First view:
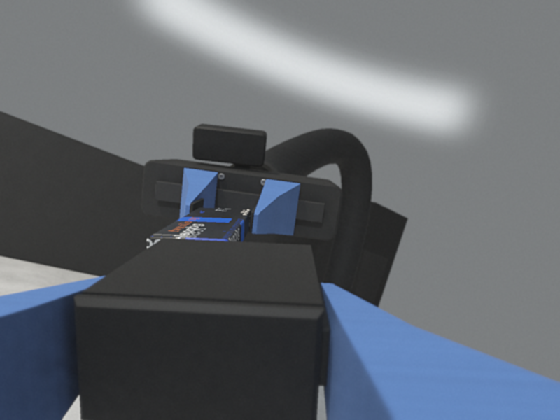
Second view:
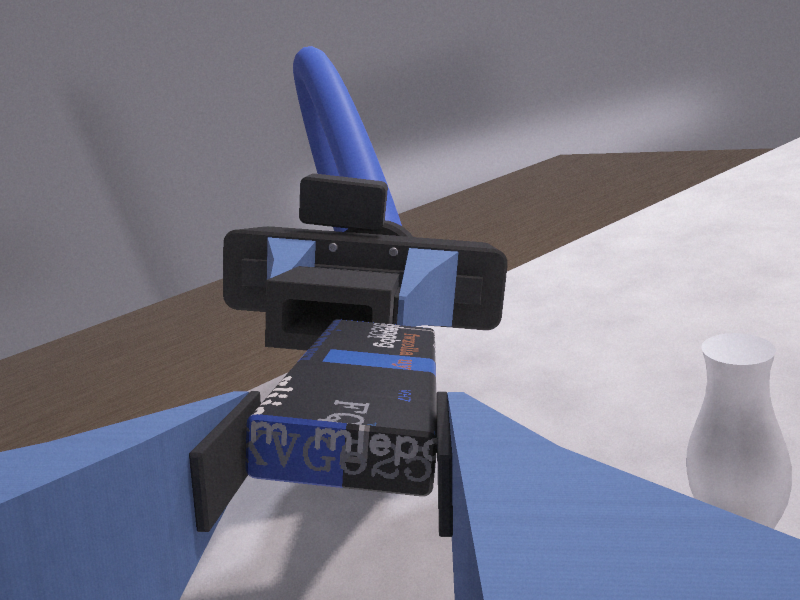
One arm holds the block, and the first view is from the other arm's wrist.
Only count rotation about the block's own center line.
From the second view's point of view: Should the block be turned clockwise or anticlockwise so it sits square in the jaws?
Anticlockwise
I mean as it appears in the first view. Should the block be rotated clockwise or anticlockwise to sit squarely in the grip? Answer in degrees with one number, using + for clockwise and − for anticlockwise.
6
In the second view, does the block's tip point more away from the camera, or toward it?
Away
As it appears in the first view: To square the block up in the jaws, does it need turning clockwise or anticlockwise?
Clockwise
